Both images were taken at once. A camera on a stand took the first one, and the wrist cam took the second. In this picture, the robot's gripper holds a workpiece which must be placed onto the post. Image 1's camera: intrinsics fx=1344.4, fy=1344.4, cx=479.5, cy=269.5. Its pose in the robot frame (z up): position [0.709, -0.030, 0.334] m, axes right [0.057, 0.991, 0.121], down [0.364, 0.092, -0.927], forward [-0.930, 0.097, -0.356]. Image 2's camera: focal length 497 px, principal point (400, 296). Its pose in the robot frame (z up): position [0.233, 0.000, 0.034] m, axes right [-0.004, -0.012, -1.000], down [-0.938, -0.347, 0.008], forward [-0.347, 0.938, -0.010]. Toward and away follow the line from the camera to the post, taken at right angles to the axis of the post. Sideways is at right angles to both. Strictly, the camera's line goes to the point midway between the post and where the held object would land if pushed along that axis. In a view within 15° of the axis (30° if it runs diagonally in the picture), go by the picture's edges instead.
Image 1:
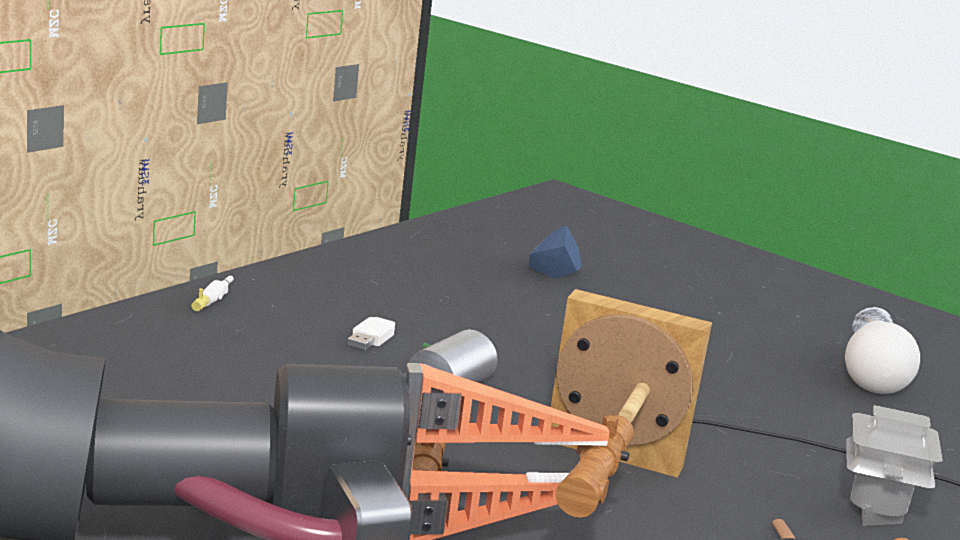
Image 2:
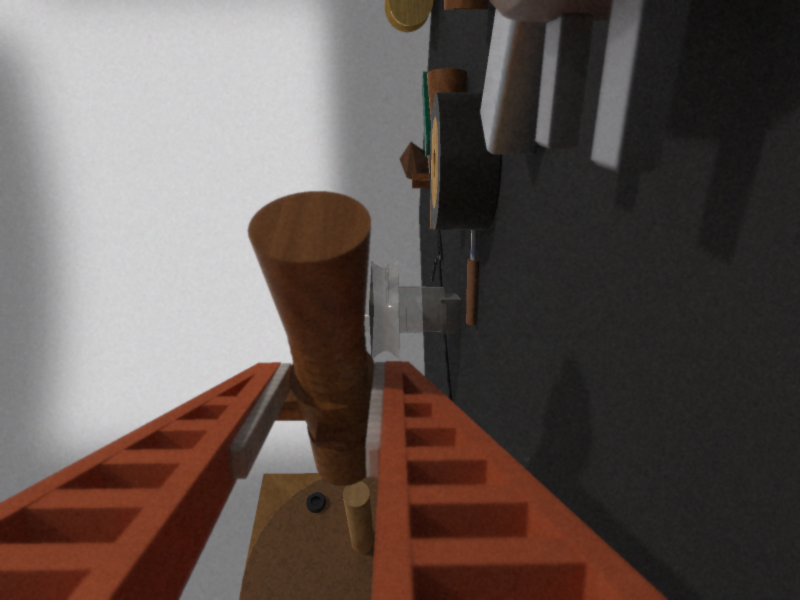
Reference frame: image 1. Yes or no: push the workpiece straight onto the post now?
No. Move the workpiece 1.7 mm farther from the camera. Then push it straight on.
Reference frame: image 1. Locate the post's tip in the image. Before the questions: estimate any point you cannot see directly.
(626, 416)
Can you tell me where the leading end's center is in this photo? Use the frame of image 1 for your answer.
(618, 429)
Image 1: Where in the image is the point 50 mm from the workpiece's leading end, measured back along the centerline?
(589, 475)
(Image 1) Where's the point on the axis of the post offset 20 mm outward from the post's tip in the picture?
(615, 433)
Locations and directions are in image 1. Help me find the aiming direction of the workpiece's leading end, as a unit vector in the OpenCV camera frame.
[0.34, -0.30, 0.89]
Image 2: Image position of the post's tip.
(356, 493)
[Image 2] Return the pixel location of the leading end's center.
(345, 457)
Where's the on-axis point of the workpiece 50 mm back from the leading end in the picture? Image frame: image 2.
(324, 320)
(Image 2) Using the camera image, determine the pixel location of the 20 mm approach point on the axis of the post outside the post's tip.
(351, 457)
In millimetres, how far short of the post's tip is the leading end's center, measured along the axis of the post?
18.8 mm
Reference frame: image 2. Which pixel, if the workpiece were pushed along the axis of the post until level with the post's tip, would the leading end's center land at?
(350, 491)
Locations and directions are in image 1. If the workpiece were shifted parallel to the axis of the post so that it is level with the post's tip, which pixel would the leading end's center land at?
(627, 413)
